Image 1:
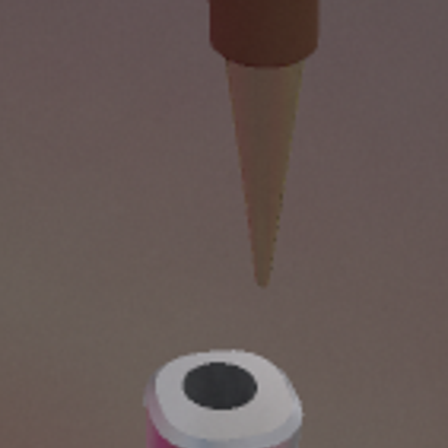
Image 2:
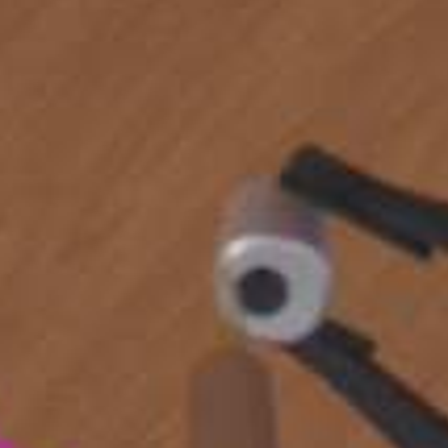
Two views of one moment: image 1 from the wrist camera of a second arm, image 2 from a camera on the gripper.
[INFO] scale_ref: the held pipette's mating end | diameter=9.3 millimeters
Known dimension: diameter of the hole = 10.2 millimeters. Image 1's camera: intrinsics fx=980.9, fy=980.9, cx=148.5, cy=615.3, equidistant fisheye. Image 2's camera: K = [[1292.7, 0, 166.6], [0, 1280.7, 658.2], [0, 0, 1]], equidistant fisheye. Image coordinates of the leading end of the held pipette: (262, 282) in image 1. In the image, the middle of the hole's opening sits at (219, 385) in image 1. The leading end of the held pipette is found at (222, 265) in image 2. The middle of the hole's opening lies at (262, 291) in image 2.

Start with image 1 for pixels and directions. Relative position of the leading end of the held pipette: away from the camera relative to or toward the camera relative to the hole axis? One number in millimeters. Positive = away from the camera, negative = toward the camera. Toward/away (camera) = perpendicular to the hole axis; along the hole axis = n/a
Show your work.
Image 1: tip at (262, 282), hole at (219, 385)
Image 2: tip at (222, 265), hole at (262, 291)
Let g be the gap along the axis, d the offset away from image 1's camera, and s the offset to the right in image 1
s ≈ 4.9 mm
In image 1 it looks 14.5 mm out along the axis: 0.77 g + 0.64 d - 0.02 s = 14.5
In image 2 it looks -6.9 mm across the axis (right is positive): -0.91 d + 0.42 s = -6.9
Solving: g = 10.8 mm, d = 9.8 mm
Final answer: 9.8

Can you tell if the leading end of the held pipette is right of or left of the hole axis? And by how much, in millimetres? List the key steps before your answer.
Tip at (262, 282), hole at (219, 385)
Gap along the axis ≈ 10.6 mm
Pushed straight in, it lands at (257, 344)
Its miss has a component of 35.6 px right
Scale that way ≈ 7.2 px/mm
Offset = 35.6 / 7.2 = 4.9 mm
Final answer: Right, 4.9 mm

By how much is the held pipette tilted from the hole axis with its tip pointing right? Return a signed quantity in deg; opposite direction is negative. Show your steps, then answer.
Tip at (262, 282)
30 mm back along its center line: (264, 92)
If it were straight, that would be at (275, 79)
The difference has a component of 10.6 px left
At about 8.59 px/mm, that's 10.6 / 8.59 = 1.2 mm
Its rear end leans asin(1.2 / 30) = 2° that way, so its tip points right
Final answer: 2

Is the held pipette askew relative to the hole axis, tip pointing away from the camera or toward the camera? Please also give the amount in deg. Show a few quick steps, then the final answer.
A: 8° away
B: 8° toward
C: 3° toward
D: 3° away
If it were straight, the held pipette would be seen about 57° from end-on
It's seen about 49° from end-on
Its rear end leans 57 - 49 = 8° toward the camera, so its tip points away from the camera
Final answer: A
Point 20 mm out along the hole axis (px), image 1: (224, 261)
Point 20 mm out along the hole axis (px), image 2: (257, 338)
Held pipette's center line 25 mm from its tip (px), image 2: (227, 340)
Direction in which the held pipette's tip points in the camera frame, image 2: [0.01, -0.71, 0.71]
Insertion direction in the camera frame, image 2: [0.10, -0.63, 0.77]
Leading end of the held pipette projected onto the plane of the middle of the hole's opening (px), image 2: (226, 243)
